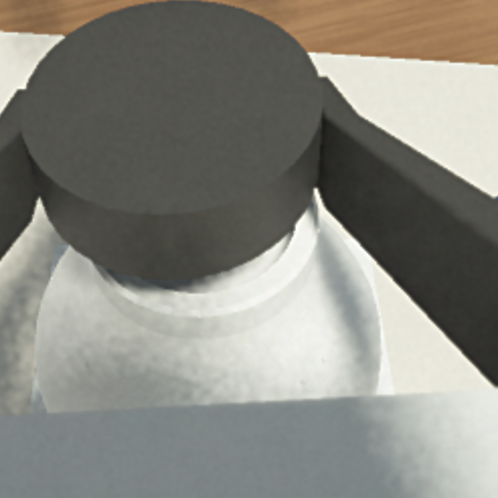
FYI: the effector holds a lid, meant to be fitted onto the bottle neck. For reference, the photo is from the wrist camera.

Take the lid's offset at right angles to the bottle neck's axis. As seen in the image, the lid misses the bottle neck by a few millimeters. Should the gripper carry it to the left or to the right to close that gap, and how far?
To the right, 4 mm
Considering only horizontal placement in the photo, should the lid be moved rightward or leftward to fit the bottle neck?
It should be moved rightward.
